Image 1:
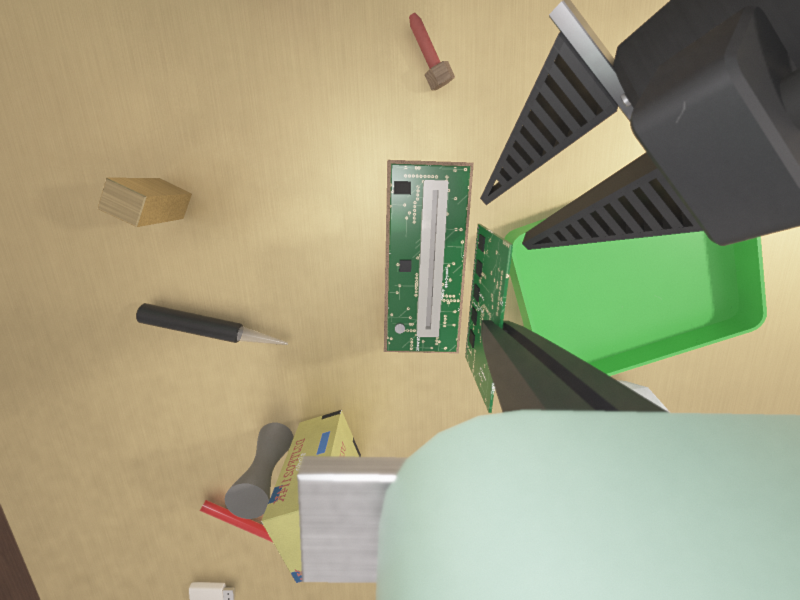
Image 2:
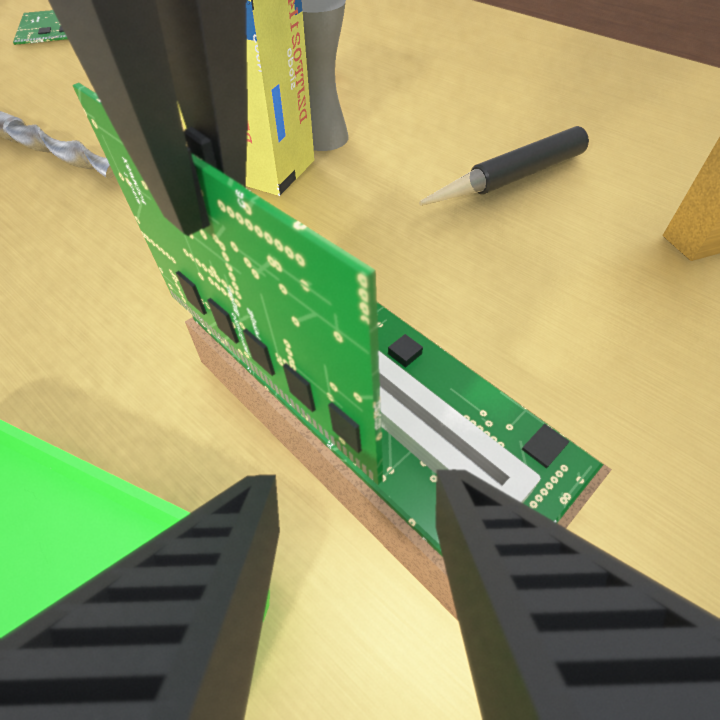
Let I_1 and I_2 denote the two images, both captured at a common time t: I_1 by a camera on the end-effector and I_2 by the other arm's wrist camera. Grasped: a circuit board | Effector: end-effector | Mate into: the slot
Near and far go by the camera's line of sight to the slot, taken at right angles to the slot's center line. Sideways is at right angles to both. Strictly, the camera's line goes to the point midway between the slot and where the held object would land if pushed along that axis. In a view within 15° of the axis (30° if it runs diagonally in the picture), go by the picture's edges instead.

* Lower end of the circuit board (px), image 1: [472, 293]
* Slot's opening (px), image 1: [431, 263]
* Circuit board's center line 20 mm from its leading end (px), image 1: [479, 305]
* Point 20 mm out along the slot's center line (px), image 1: [435, 270]
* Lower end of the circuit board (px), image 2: [261, 374]
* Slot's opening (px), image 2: [375, 376]
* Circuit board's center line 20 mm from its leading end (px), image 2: [243, 320]
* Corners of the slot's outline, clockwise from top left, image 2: [272, 299], [281, 293], [509, 476], [500, 485]
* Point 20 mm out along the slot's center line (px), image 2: [377, 326]
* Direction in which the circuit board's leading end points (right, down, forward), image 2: [0.05, 0.63, 0.78]
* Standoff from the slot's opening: 8 mm
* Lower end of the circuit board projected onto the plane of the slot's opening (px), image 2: [266, 392]
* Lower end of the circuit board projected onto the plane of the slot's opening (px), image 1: [469, 290]
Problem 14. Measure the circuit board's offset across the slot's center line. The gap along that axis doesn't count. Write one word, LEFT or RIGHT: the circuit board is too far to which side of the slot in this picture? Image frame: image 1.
RIGHT
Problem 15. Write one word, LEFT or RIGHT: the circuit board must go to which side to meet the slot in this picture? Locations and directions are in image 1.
LEFT
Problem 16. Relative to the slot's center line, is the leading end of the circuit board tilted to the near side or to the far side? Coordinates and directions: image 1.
Near side
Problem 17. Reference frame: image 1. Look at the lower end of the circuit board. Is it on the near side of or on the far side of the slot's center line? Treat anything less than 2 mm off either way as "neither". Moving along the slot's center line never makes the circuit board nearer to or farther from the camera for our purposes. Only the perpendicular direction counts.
Far side
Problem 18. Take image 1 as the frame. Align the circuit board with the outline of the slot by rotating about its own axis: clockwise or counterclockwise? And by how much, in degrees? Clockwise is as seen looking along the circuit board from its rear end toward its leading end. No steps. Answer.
0°
